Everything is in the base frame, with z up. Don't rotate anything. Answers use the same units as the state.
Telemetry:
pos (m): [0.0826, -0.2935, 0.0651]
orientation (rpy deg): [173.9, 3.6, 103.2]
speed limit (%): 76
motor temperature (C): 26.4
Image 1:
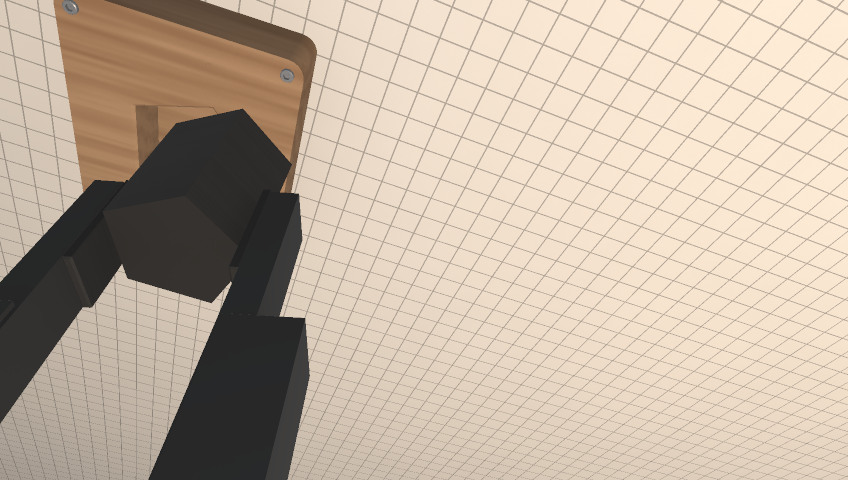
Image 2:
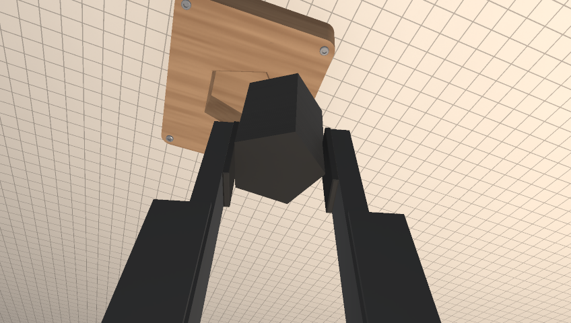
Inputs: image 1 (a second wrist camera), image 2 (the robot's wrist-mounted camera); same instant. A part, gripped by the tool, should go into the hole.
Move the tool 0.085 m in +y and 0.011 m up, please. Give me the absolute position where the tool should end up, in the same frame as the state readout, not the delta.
[0.0826, -0.2085, 0.0761]
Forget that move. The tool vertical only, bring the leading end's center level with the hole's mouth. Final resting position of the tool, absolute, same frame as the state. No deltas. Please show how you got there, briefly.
Now at [0.0826, -0.2935, 0.0651]
Move by [0.0000, 0.0000, -0.0148]
x: 0.0826 + 0.0000 = 0.0826
y: -0.2935 + 0.0000 = -0.2935
z: 0.0651 - 0.0148 = 0.0503
Answer: [0.0826, -0.2935, 0.0503]
